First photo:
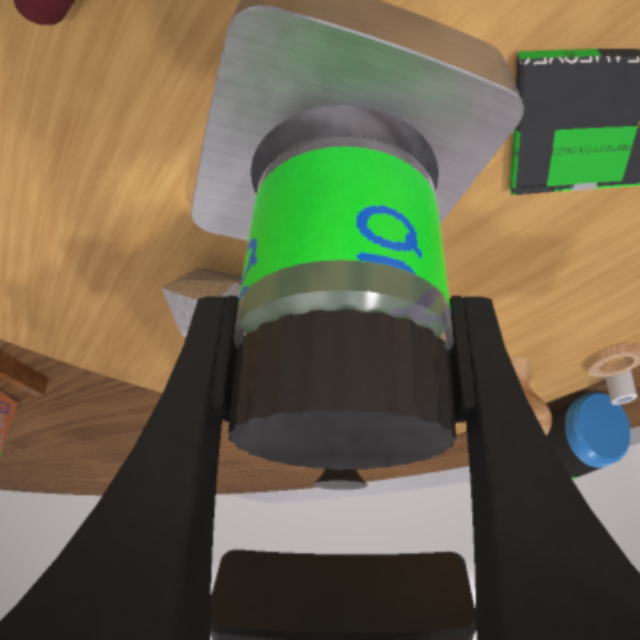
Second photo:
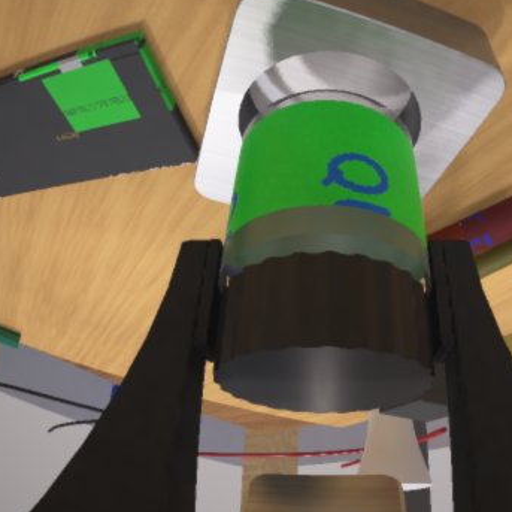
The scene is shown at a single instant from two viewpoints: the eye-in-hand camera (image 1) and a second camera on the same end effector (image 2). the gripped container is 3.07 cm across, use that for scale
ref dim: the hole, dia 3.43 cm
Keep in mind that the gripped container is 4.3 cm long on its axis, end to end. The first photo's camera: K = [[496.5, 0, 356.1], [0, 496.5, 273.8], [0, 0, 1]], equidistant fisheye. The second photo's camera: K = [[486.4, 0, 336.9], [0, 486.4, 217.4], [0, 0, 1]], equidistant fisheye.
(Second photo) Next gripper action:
It's lined up and straight, so guide it straight in.

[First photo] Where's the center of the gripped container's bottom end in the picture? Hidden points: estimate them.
(346, 196)

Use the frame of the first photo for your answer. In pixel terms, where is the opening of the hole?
(344, 181)

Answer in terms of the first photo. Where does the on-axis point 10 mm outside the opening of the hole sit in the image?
(343, 222)

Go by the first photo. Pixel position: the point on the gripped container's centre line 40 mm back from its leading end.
(342, 421)

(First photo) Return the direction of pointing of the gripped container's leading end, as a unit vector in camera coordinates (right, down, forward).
[0.00, -0.82, 0.57]

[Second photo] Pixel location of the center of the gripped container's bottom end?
(327, 149)

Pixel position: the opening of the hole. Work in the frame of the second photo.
(329, 128)

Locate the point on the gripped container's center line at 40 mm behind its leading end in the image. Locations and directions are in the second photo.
(323, 363)

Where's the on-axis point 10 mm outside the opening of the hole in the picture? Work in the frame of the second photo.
(328, 167)

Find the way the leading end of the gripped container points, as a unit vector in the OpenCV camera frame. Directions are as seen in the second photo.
[0.00, -0.80, 0.60]

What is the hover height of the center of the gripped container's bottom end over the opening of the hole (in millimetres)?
4.7 mm

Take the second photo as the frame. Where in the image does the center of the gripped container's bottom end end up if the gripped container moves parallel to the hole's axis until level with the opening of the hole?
(327, 132)

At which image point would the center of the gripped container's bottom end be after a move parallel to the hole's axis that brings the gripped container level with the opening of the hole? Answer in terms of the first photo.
(346, 177)
